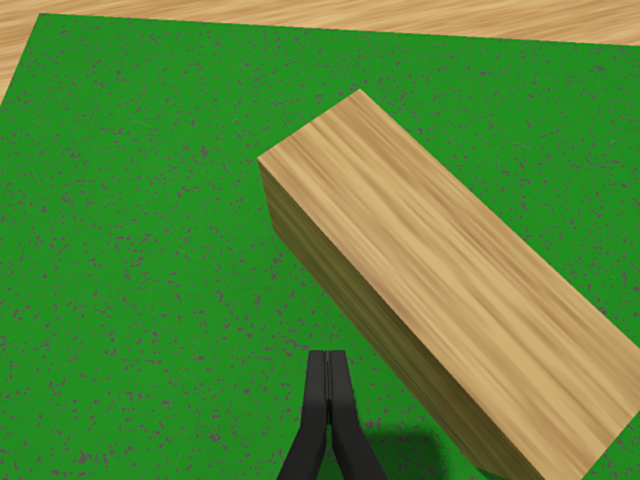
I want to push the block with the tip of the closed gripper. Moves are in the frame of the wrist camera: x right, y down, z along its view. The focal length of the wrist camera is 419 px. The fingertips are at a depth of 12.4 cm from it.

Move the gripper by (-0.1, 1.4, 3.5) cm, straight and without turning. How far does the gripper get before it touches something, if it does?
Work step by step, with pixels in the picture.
Path of the gripper's tip: (326, 363) to (324, 372)
Height above the table: 5.6 cm to 1.8 cm
Nothing is in the way.
Answer: All the way
